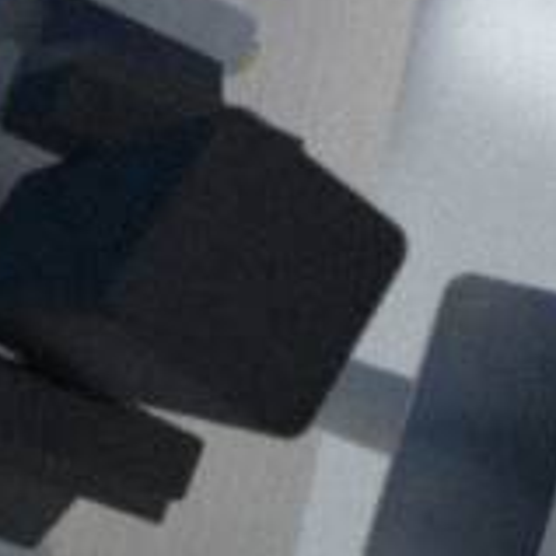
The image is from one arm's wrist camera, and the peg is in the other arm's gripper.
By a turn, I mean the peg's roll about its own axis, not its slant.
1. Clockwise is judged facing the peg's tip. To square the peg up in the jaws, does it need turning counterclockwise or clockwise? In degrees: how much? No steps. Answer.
Counterclockwise, 13°

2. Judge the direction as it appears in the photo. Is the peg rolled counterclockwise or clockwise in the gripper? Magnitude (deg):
Clockwise, 13°

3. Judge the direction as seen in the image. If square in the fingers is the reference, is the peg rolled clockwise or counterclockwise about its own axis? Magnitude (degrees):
Clockwise, 13°
